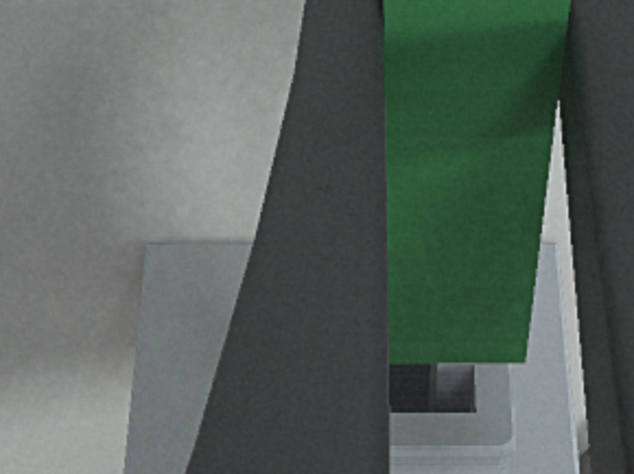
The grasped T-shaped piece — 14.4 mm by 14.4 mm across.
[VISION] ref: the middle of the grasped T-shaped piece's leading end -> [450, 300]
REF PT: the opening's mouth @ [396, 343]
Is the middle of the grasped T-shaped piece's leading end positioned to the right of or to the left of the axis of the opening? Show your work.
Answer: Leading end at [450, 300], opening at [396, 343]
Gap along the axis ≈ 10.2 mm
Pushed straight in, it lands at [446, 353]
Its miss has a component of 50.6 px to the right
Scale that way ≈ 9.45 px/mm
Offset = 50.6 / 9.45 = 5.4 mm
So: right
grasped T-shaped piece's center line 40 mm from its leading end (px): [466, 46]
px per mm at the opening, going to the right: 9.4
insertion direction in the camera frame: [0.00, 0.70, 0.72]
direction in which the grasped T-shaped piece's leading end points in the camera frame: [0.00, 0.70, 0.72]
